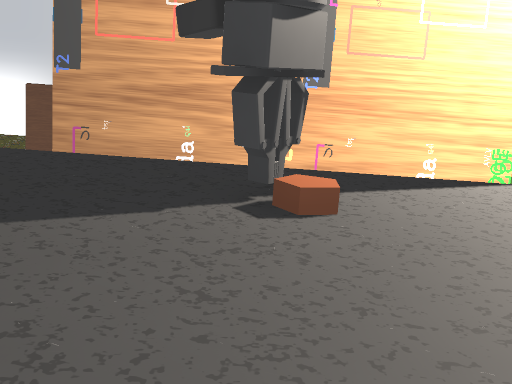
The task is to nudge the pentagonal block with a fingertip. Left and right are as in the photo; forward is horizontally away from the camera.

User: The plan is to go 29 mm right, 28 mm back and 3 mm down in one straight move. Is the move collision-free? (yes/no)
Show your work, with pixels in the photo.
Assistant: Path of the gripper's tip: (265, 180) to (306, 194)
Height above the table: 13 mm to 10 mm
After 9 mm, a finger hits the pentagonal block at (277, 178).
Answer: no
